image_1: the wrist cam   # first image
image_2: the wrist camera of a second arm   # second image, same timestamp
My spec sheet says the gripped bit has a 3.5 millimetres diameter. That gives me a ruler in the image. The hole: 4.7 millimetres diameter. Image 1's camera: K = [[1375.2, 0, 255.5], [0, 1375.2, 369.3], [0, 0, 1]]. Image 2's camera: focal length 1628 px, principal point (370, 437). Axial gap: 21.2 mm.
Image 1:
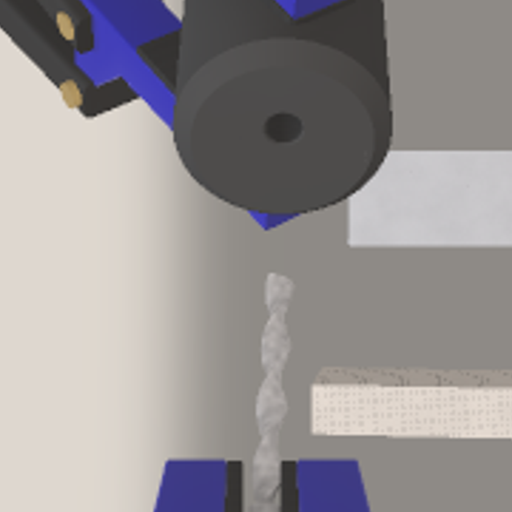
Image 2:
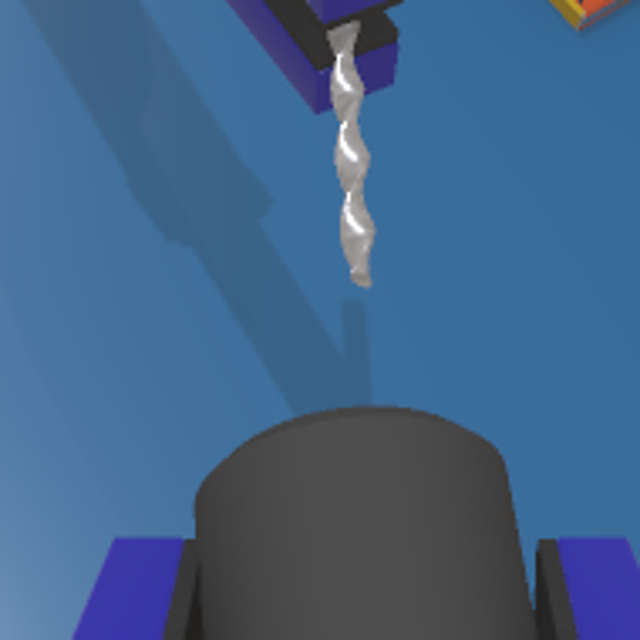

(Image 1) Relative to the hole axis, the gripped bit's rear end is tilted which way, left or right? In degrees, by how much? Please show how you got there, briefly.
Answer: Leading end at (280, 280)
30 mm back along its center line: (266, 489)
If it were straight, that would be at (278, 480)
The difference has a component of 12.1 px left
At about 9.54 px/mm, that's 12.1 / 9.54 = 1.3 mm
Its rear end leans asin(1.3 / 30) = 2° that way, so its leading end points right
So: 2° left
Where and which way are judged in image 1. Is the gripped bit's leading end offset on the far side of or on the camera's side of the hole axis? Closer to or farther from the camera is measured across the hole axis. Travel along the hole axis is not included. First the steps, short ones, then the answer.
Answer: Image 1: leading end at (280, 280), hole at (284, 129)
Image 2: leading end at (360, 279), hole at (323, 475)
Let g be the gap along the axis, d the offset away from image 1's camera, and s the offset to the right in image 1
s ≈ -0.2 mm
In image 1 it looks 17.7 mm out along the axis: 0.61 g + 0.79 d = 17.7
In image 2 it looks 18.5 mm out along the axis: 0.88 g - 0.06 d - 0.47 s = 18.5
Solving: g = 21.3 mm, d = 5.9 mm
So: far side
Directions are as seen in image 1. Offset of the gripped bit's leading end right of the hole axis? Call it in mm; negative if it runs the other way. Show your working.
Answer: Leading end at (280, 280), hole at (284, 129)
Gap along the axis ≈ 21.2 mm
Pushed straight in, it lands at (281, 166)
Its miss has a component of 1.9 px left
Scale that way ≈ 7.83 px/mm
Offset = 1.9 / 7.83 = 0.2 mm
So: -0.2
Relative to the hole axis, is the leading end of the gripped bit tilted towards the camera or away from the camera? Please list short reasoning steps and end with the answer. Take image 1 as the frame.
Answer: If it were straight, the gripped bit would be seen about 44° from end-on
It's seen about 47° from end-on
Its rear end leans 47 - 44 = 3° away from the camera, so its leading end points towards the camera
So: towards
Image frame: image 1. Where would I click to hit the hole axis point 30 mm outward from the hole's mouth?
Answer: (282, 297)
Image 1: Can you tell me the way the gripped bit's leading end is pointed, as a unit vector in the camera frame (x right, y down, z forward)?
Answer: [0.06, -0.78, 0.63]
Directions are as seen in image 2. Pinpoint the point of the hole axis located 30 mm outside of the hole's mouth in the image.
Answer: (291, 210)
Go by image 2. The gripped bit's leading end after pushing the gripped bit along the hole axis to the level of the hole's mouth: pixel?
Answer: (388, 469)
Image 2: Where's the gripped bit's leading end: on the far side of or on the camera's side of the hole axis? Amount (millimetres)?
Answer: 0.6 mm to the far side
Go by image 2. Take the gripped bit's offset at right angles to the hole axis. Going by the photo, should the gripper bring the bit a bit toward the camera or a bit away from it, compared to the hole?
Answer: A bit toward the camera, 0.6 mm.
